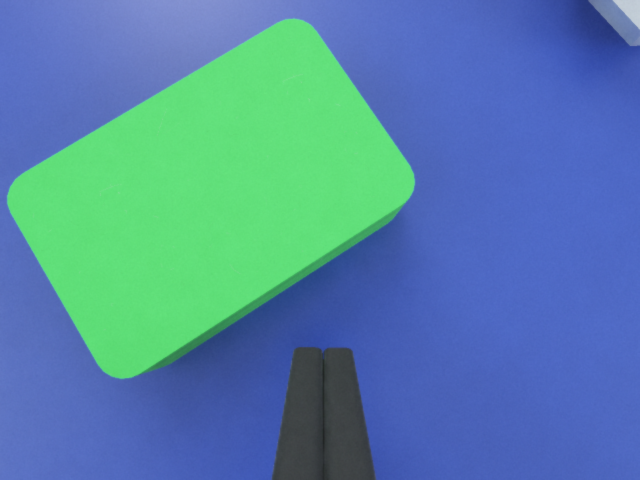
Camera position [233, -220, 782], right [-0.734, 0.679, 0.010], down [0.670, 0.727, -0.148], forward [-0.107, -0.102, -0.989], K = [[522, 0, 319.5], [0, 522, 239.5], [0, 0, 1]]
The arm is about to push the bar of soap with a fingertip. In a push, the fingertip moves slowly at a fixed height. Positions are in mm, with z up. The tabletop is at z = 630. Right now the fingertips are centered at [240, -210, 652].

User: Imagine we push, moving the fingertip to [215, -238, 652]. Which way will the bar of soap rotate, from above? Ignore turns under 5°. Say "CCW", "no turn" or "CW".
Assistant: CCW

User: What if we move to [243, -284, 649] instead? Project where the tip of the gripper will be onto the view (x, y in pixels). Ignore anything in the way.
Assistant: [123, 161]

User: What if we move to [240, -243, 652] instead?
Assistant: [232, 268]
